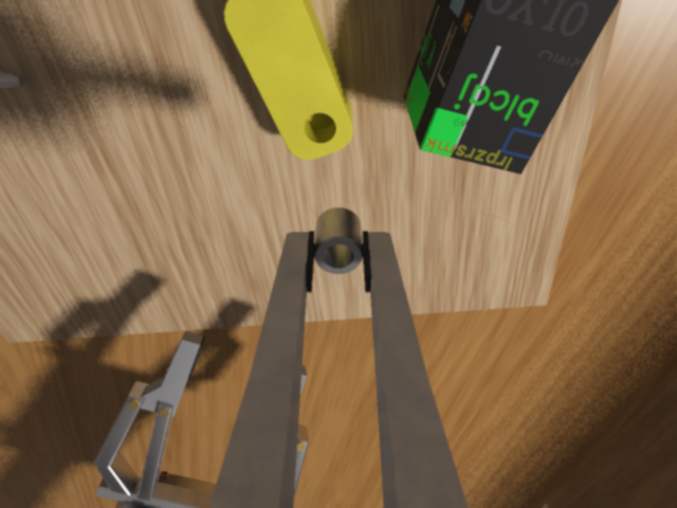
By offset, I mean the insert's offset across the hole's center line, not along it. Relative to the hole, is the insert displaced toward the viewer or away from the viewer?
Toward the viewer
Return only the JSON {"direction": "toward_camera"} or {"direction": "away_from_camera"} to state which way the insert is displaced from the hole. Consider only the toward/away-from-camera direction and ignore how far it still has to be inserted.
{"direction": "toward_camera"}
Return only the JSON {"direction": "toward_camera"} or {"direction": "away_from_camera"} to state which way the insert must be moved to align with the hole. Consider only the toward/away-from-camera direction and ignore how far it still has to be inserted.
{"direction": "away_from_camera"}
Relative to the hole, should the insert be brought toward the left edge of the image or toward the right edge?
It should be brought toward the left edge.
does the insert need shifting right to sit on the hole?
no
